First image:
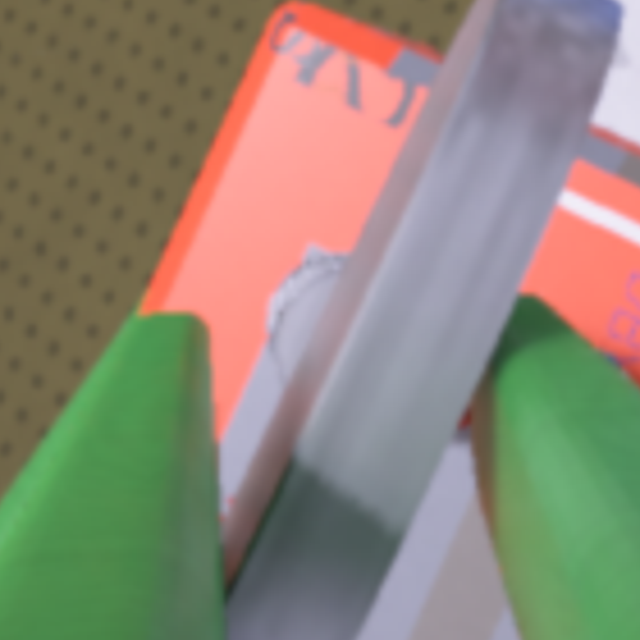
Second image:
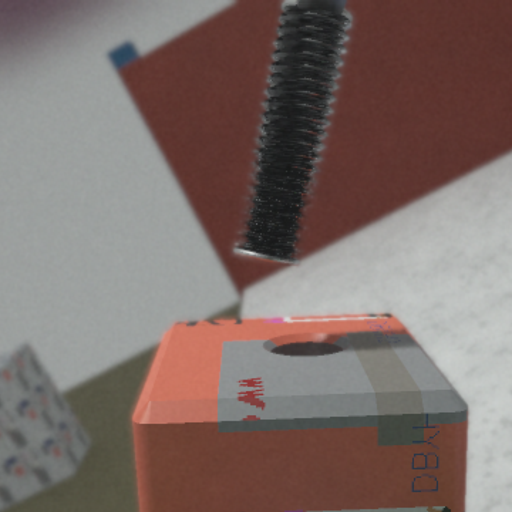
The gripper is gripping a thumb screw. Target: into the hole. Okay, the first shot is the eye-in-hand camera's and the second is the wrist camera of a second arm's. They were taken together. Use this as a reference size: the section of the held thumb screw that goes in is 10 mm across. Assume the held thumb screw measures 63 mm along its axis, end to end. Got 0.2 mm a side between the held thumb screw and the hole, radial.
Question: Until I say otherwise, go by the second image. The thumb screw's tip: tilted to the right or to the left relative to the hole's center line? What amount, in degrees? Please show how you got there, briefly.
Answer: Tip at [266, 259]
30 mm back along its center line: [311, 37]
If it were straight, that would be at [258, 28]
The difference has a component of 53.3 px to the right
At about 7.66 px/mm, that's 53.3 / 7.66 = 7.0 mm
Its rear end leans asin(7.0 / 30) = 13° that way, so its tip points to the left
Answer: 13° left

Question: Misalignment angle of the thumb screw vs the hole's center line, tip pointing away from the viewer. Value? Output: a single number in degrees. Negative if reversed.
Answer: -7
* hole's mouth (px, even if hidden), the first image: [437, 357]
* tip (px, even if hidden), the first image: [337, 324]
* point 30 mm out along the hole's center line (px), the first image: [347, 381]
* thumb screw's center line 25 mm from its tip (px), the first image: [355, 343]
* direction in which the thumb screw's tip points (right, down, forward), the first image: [0.03, 0.16, 0.99]
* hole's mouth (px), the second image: [306, 344]
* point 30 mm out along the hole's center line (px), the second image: [302, 125]
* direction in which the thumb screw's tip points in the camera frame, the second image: [-0.20, 0.97, 0.15]
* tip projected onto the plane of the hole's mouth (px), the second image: [269, 344]
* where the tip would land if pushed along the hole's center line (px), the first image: [374, 318]
